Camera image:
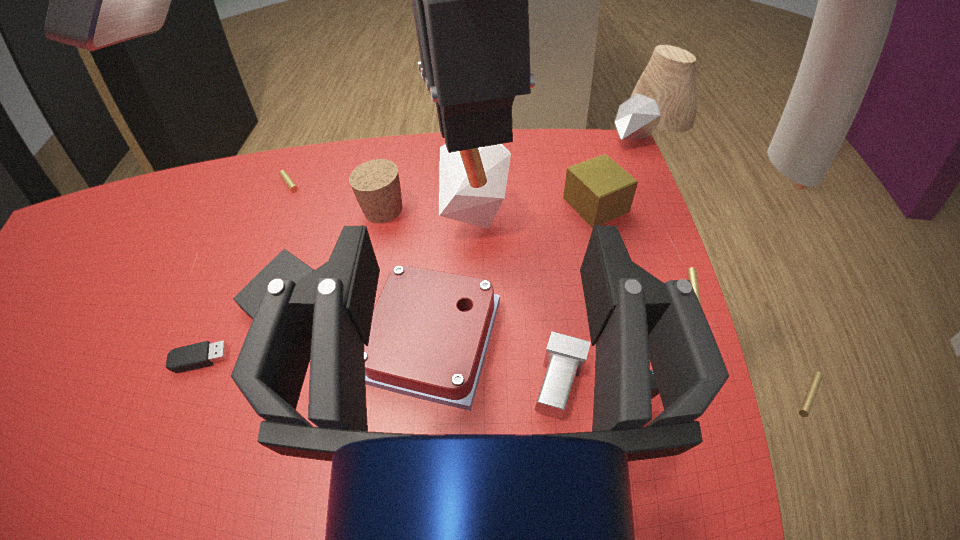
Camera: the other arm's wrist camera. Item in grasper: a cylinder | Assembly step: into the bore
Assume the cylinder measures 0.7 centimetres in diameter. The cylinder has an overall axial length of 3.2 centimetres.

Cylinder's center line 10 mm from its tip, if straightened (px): (477, 161)
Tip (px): (478, 181)
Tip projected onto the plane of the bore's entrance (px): (485, 301)
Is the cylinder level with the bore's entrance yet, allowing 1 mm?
No
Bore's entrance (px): (464, 304)
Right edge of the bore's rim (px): (472, 303)
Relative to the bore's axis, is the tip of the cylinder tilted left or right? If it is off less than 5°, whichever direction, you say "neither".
Right
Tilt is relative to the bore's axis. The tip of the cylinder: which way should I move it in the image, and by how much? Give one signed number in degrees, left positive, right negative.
9.8°
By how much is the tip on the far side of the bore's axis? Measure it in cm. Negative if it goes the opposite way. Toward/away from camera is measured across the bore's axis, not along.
0.07
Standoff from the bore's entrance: 8.41 cm
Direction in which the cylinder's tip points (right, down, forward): [0.21, 0.59, 0.78]
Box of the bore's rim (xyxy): [456, 297, 472, 311]
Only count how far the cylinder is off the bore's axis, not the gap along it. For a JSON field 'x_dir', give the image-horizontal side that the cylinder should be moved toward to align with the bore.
left
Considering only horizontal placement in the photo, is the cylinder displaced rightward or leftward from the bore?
It's displaced rightward.
